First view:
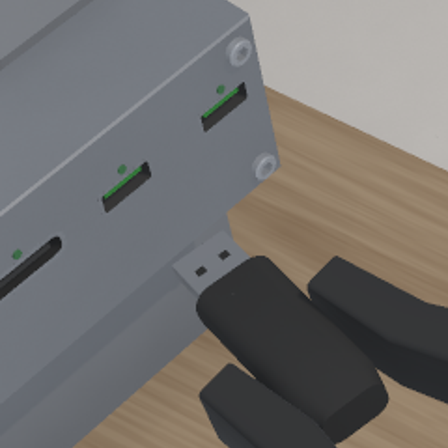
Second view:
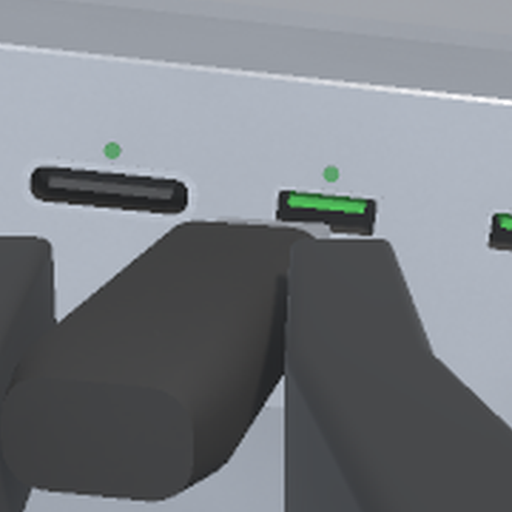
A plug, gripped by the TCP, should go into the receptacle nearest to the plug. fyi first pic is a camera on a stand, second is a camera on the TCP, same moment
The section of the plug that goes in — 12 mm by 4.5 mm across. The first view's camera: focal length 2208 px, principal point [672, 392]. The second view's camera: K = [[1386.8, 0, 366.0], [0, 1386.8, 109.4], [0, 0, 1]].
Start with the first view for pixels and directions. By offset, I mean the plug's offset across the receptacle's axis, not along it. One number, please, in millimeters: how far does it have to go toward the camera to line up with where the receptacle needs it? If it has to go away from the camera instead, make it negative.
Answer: -9.1 mm
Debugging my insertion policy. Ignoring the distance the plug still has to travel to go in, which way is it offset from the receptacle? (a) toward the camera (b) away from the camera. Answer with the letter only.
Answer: a
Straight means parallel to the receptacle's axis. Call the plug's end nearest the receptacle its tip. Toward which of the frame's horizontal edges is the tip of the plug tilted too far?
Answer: Toward the top edge
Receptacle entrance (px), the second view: [326, 213]
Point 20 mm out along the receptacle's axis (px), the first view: [198, 235]
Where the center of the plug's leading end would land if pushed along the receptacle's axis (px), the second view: [281, 155]
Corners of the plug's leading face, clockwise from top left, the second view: [218, 216], [330, 223], [329, 265], [218, 257]
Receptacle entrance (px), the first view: [126, 186]
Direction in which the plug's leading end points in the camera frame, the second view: [0.17, -0.17, 0.97]
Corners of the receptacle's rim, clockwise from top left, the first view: [100, 197], [147, 159], [151, 176], [105, 214]
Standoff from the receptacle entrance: 2.85 cm
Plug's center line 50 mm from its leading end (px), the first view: [349, 406]
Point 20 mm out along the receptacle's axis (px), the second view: [327, 276]
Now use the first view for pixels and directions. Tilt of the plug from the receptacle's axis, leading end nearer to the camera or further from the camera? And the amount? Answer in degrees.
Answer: Further, 10°
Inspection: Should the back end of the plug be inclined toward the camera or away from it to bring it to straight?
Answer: The back end should be inclined 10° away from the camera.
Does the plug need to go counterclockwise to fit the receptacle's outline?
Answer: No
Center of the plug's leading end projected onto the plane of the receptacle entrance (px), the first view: [95, 183]
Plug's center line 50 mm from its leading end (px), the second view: [107, 426]
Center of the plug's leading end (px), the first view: [200, 254]
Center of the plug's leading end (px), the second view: [273, 240]
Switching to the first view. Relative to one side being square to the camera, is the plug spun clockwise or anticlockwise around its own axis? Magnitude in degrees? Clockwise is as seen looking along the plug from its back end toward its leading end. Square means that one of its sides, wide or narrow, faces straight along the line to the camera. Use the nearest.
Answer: Clockwise, 12°
